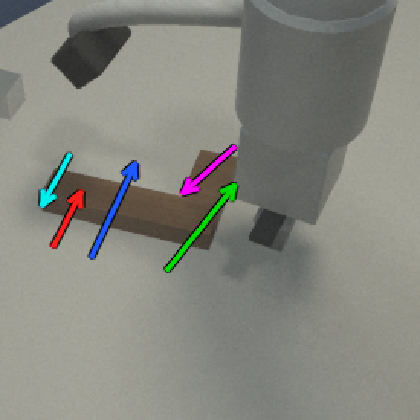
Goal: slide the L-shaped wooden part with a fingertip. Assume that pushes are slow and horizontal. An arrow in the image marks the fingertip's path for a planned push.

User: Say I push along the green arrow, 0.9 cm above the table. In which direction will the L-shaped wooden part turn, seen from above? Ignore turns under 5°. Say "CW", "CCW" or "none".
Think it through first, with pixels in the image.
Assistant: The push goes from [167, 269] to [234, 185].
In the image, it goes mostly up.
The center of mass is at [152, 201].
The push's line passes right of the center of mass.
Pushing up, right of the center of mass, turns it counterclockwise.
Answer: CCW
